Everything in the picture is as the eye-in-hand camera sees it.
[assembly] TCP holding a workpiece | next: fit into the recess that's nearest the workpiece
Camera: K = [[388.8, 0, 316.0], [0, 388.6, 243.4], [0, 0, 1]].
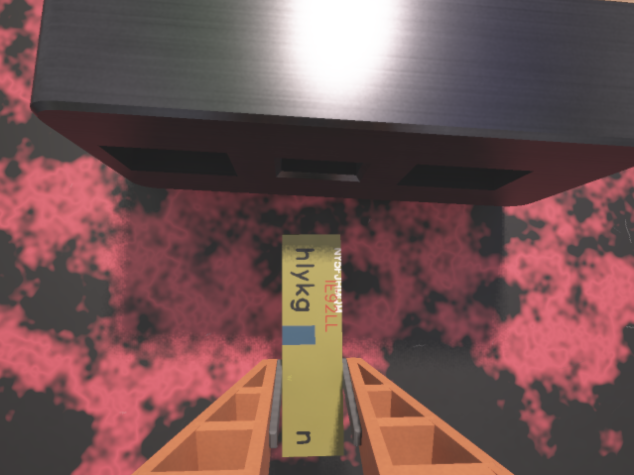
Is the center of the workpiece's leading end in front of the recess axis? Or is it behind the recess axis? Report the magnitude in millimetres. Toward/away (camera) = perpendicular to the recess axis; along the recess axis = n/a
Behind, 4.6 mm

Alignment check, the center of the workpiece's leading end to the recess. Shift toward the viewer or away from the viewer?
Toward

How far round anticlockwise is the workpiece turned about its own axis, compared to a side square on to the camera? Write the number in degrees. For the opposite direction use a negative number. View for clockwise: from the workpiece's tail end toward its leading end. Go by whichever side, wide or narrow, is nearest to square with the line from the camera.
-1

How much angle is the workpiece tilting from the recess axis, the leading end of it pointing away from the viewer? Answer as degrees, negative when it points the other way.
-1

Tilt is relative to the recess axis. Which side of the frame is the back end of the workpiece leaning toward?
Right

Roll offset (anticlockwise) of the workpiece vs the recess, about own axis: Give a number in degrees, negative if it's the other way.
2
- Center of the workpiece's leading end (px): [311, 236]
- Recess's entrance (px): [320, 170]
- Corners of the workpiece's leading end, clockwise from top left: [282, 234], [340, 234], [337, 237], [283, 238]
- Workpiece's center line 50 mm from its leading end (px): [312, 412]
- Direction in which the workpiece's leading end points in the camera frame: [-0.01, -0.99, 0.10]
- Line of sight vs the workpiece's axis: 83°
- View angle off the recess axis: 73°
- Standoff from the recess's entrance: 18.5 mm
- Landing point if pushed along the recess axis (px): [313, 175]
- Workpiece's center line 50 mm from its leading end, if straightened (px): [303, 413]
